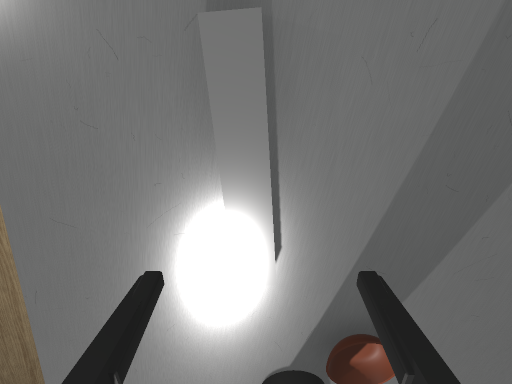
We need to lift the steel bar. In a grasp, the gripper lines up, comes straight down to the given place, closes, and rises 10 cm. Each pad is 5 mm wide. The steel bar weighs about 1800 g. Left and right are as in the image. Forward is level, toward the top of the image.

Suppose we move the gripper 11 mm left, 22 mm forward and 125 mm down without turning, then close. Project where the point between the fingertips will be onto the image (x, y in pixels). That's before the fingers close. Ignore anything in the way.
(245, 140)

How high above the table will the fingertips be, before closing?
14 mm

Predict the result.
It swings in the fingers, since they grip too far from its center of mass.

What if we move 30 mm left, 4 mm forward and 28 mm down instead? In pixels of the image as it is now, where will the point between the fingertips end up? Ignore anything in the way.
(198, 229)

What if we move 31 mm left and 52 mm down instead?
(204, 212)

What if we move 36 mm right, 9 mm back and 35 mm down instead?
(327, 245)

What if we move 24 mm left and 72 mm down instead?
(221, 196)
